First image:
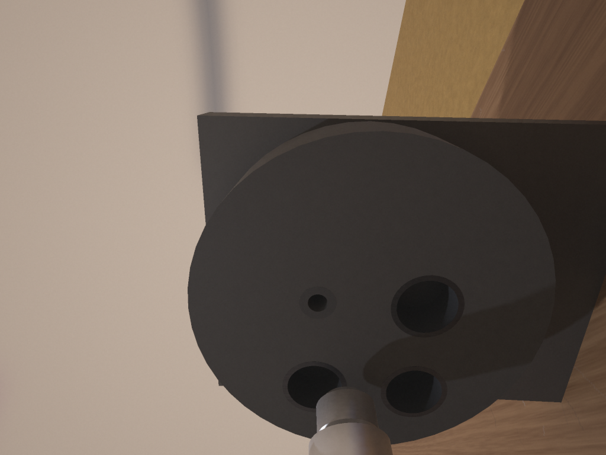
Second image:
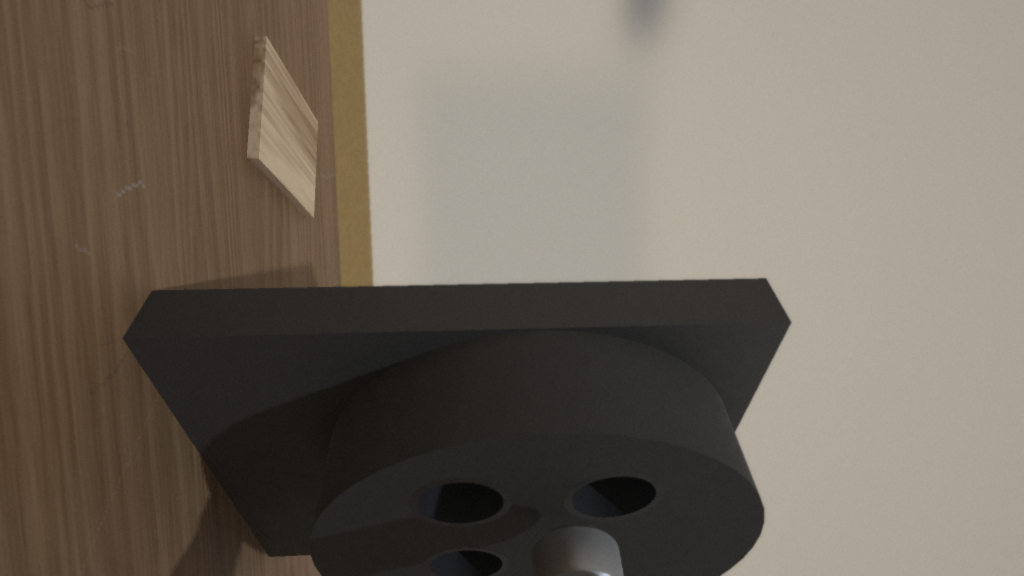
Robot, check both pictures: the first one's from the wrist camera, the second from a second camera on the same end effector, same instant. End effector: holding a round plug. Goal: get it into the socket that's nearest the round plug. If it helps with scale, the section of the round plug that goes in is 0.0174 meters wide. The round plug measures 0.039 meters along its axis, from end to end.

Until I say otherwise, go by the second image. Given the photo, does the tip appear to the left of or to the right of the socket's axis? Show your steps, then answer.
Tip at (573, 541), socket at (613, 497)
Gap along the axis ≈ 7.4 mm
Pushed straight in, it lands at (569, 506)
Its miss has a component of 45.3 px left
Scale that way ≈ 4.74 px/mm
Offset = 45.3 / 4.74 = 9.6 mm
Answer: left

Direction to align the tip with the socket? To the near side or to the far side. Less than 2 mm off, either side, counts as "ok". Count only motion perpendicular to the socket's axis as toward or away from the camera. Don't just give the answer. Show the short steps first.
The second image: tip at (573, 541), socket at (613, 497)
The first image: tip at (344, 399), socket at (314, 387)
Let g be the gap along the axis, d the offset away from the second image's camera, and s the offset to the right in the second image
s ≈ -9.6 mm
In the second image it looks 7.1 mm out along the axis: 0.9 g + 0.43 d + 0.02 s = 7.1
In the first image it looks 2.9 mm out along the axis: 0.7 g - 0.71 d + 0.13 s = 2.9
Solving: g = 7.4 mm, d = 1.5 mm
Answer: ok

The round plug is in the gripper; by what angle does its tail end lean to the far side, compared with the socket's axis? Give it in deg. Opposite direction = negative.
-11
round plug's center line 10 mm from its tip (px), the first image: (347, 431)
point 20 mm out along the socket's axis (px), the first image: (313, 442)
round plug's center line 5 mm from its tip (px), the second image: (576, 564)
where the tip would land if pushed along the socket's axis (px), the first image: (343, 381)

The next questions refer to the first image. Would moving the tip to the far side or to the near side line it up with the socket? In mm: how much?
2.7 mm to the far side

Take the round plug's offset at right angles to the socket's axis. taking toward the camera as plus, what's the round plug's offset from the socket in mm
+2.7 mm
